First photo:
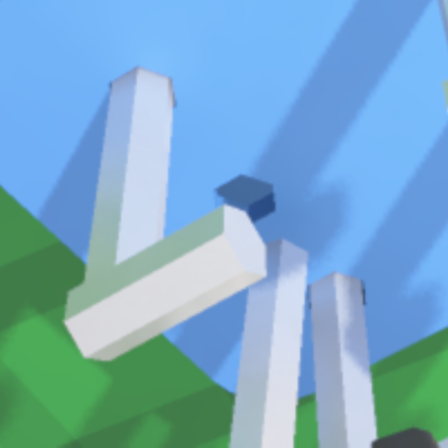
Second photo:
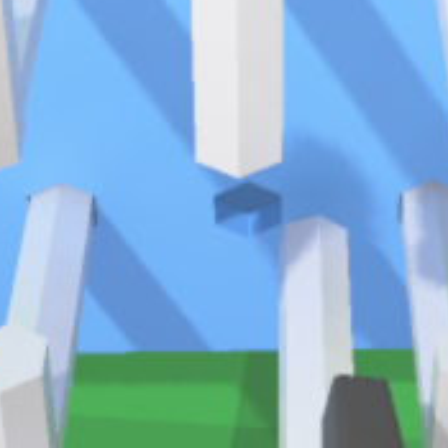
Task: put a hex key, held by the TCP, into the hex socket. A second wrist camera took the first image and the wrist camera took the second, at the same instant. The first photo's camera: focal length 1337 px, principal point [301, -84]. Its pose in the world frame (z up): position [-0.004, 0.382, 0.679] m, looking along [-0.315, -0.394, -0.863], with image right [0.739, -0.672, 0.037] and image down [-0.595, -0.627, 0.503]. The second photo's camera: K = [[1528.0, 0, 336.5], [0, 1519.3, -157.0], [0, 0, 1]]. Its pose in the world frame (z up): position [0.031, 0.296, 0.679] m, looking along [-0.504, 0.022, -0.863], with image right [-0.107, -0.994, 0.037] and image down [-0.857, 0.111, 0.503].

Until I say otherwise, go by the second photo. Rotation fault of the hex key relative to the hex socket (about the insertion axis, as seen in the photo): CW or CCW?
CW
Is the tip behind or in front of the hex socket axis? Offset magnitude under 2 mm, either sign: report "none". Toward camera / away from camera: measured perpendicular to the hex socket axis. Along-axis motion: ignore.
none
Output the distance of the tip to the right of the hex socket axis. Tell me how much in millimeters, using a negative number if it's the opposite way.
6.0
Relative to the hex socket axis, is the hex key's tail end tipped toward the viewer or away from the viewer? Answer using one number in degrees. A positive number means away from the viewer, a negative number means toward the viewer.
7
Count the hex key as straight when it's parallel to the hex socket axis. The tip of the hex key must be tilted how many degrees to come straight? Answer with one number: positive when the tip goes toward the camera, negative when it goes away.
-7°
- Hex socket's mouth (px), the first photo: [244, 200]
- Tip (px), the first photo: [280, 257]
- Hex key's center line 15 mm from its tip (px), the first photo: [268, 377]
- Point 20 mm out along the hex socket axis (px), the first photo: [244, 348]
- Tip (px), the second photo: [312, 234]
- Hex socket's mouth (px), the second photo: [248, 209]
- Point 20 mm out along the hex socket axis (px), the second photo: [244, 380]
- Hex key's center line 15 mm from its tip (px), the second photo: [316, 376]
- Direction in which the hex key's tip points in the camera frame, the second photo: [-0.03, -0.60, 0.80]
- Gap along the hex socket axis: 3.5 mm
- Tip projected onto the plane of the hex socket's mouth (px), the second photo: [311, 207]
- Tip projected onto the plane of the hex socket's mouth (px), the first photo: [279, 233]
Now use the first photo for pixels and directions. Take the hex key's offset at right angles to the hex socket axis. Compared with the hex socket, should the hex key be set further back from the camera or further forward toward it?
Further forward
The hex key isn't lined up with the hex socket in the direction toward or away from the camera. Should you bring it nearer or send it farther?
Nearer
